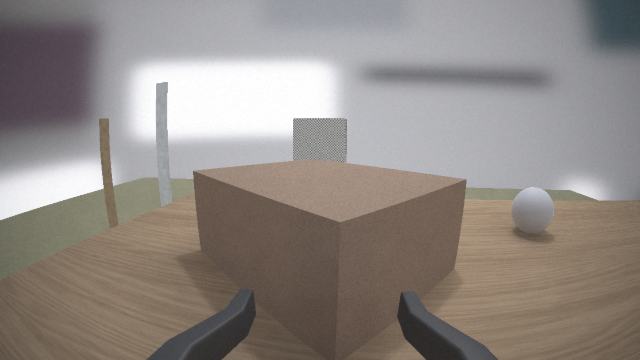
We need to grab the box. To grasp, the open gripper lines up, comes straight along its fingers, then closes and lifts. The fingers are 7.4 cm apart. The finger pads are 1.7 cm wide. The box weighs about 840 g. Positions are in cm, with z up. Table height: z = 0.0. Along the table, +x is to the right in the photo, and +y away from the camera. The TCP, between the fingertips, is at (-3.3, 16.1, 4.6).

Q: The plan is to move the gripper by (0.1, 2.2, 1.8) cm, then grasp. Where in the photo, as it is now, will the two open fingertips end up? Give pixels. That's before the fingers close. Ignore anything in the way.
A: (262, 254) and (394, 256)

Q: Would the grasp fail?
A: Yes.
